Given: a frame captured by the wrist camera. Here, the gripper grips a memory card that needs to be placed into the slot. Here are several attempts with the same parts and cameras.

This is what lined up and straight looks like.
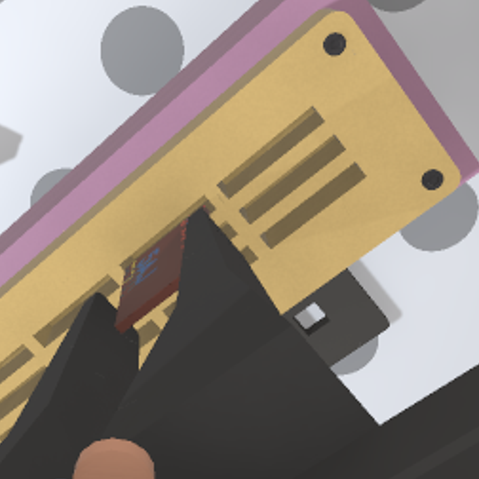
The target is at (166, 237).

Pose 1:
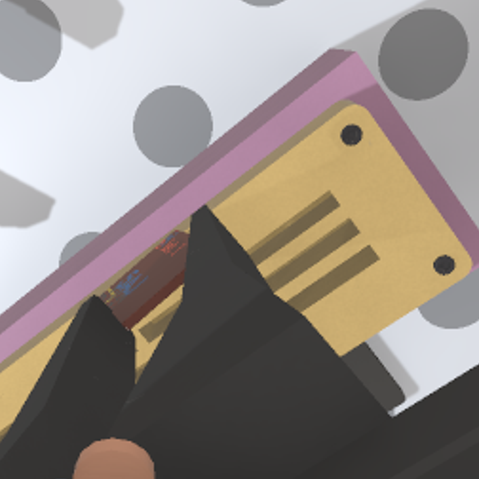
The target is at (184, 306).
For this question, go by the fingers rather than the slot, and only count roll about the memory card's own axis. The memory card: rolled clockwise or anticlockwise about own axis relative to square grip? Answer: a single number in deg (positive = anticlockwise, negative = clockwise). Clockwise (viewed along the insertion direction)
-2.4

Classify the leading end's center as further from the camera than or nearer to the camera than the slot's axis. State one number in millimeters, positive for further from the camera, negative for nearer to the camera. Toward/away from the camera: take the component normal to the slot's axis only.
-8.8

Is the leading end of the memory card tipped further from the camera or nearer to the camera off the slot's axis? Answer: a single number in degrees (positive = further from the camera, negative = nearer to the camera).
+13.6

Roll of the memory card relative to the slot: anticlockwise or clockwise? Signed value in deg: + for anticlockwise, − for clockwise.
-0.3
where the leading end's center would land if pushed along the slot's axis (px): (141, 261)

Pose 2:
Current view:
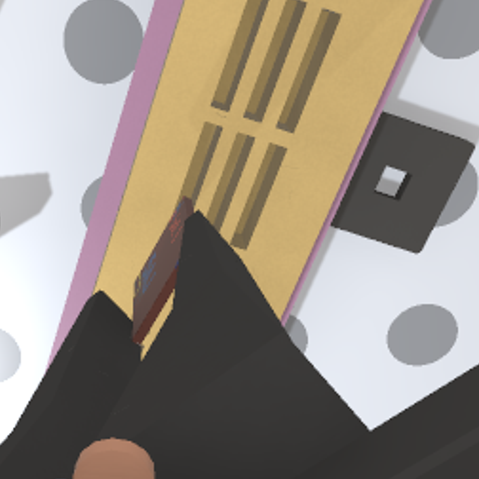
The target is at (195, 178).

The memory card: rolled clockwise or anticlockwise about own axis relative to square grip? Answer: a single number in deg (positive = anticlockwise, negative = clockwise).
+20.6

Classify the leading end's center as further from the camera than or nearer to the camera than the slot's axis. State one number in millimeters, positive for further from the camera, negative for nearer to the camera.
+11.7

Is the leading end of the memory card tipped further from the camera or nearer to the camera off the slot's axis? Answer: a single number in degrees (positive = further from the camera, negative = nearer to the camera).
+0.3

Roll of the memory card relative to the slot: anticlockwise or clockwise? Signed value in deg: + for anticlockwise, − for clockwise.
-10.5
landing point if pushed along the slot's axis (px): (162, 227)

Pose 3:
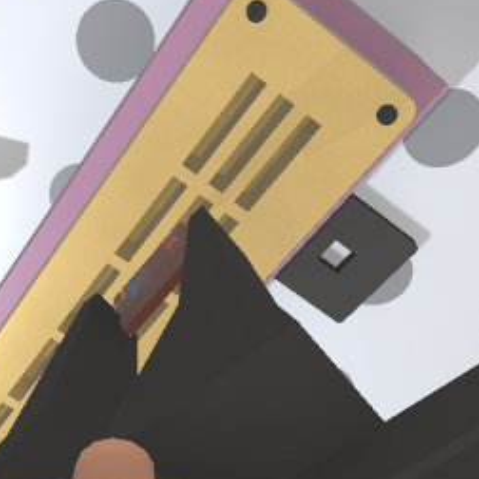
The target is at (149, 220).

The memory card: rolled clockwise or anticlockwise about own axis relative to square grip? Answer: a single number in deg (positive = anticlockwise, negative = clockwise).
+7.5

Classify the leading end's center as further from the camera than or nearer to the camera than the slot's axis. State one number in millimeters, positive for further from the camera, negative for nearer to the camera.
+2.9

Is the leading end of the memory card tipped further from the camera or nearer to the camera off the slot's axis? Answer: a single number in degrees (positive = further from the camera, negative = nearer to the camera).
+20.1

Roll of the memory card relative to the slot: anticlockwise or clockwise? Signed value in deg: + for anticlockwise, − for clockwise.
-6.5
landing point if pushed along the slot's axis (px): (156, 233)

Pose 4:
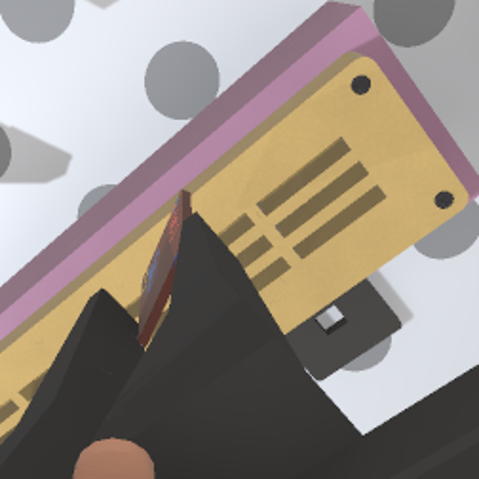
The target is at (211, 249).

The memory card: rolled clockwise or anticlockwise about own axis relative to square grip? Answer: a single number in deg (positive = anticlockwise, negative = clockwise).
+27.0

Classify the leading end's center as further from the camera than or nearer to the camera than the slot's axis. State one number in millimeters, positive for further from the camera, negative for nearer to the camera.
-12.5

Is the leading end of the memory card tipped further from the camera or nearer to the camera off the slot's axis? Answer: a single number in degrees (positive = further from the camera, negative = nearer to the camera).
-2.1

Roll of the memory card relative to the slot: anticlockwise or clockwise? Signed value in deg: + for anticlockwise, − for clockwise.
+27.0
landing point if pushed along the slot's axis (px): (167, 206)

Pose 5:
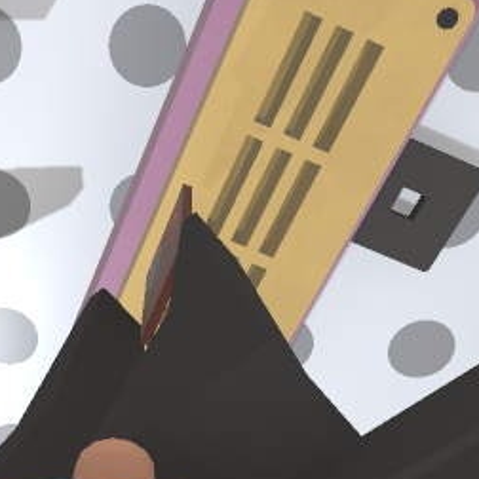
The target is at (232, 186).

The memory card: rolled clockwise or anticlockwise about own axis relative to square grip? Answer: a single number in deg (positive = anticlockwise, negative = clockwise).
+29.0

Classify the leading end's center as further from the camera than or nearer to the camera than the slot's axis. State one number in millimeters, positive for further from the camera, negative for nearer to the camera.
+2.4

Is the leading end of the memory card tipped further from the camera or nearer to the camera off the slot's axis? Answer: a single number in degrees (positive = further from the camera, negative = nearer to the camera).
-4.4

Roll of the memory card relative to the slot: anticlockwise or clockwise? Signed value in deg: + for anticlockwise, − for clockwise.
+2.4
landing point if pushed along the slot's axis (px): (169, 205)

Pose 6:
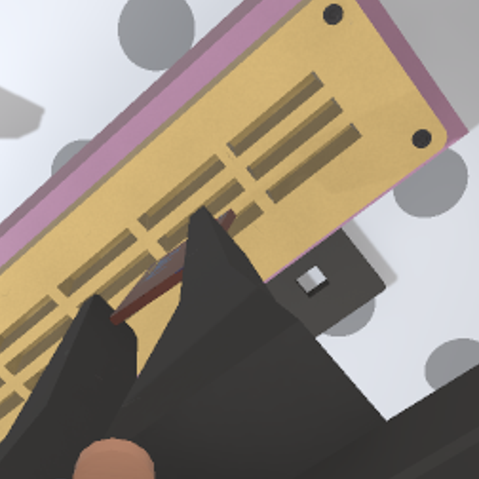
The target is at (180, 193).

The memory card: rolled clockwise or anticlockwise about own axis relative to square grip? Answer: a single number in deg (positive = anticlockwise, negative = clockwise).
-2.2

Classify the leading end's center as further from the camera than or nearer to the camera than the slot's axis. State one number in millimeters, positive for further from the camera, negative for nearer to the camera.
+4.6

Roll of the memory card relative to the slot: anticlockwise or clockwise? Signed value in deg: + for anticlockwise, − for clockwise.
-1.4
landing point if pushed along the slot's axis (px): (191, 210)

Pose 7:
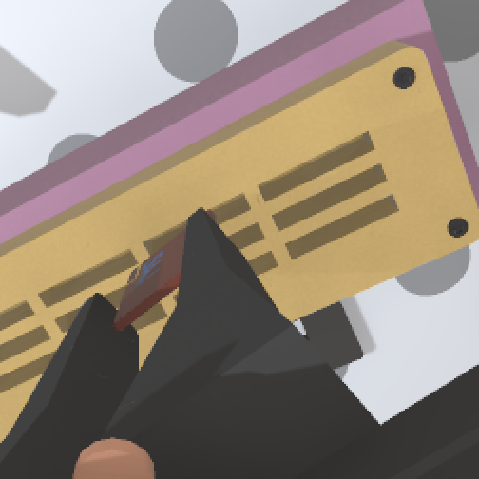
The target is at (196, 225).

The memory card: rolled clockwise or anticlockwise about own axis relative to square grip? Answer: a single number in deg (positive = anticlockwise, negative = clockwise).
0.0

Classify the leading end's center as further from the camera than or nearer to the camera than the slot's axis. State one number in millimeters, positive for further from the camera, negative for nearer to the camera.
+2.6

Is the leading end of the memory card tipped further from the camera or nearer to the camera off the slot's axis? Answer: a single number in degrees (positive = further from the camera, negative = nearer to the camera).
+2.5

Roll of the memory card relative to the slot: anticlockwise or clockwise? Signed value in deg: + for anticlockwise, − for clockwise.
+13.4
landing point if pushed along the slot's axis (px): (172, 237)
